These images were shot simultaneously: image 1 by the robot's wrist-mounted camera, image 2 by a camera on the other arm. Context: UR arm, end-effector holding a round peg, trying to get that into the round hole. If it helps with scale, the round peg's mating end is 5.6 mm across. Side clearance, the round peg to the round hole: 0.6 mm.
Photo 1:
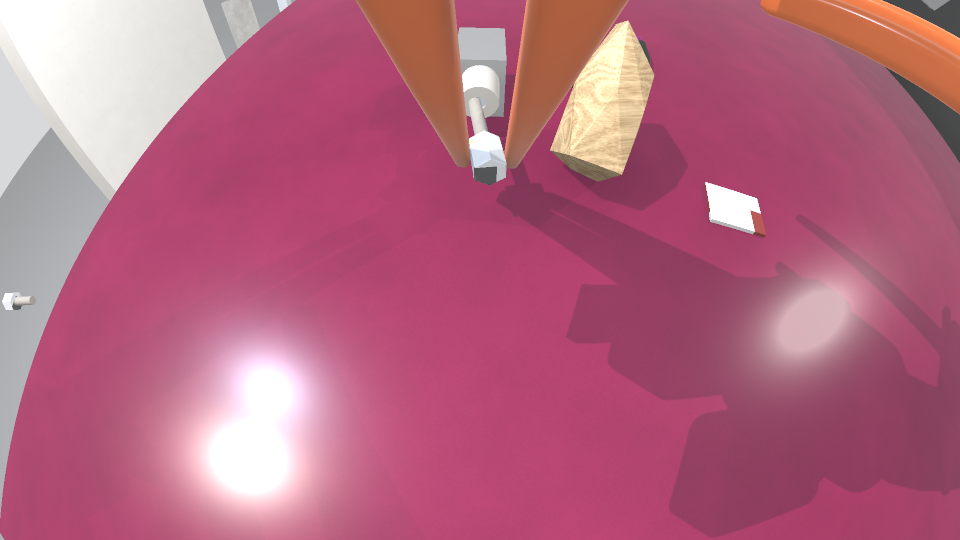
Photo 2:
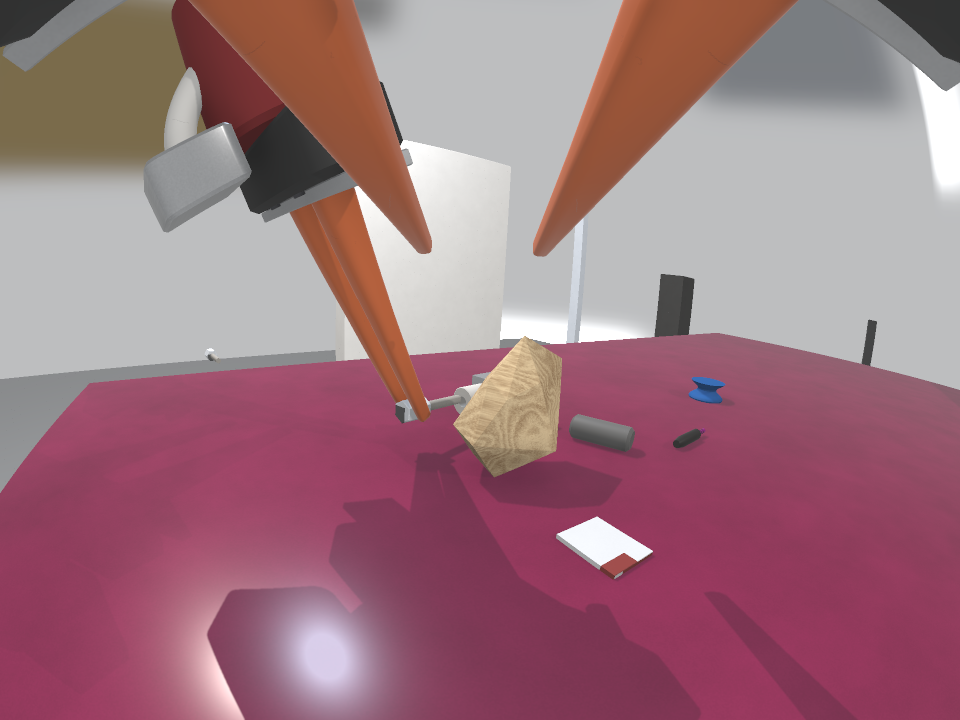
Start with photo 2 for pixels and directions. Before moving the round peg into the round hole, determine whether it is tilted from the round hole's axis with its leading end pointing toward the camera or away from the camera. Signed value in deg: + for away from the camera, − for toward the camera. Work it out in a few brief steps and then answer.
If it were straight, the round peg would be seen about 50° from end-on
It's seen about 41° from end-on
Its rear end leans 50 - 41 = 9° toward the camera, so its leading end points away from the camera
Final answer: 9
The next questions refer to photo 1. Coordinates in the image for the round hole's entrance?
(478, 103)
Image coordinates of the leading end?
(474, 103)
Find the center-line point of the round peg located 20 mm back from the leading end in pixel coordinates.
(480, 128)
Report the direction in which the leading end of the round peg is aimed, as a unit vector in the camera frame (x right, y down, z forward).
[-0.13, -0.82, 0.55]
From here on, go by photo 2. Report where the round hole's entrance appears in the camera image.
(462, 401)
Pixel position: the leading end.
(457, 399)
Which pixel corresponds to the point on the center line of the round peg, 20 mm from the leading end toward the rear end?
(435, 404)
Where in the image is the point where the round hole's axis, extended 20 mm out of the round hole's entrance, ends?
(437, 407)
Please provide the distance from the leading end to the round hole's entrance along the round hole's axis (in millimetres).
2.4
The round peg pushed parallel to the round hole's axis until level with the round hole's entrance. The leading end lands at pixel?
(460, 398)
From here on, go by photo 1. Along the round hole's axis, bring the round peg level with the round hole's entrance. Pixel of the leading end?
(474, 99)
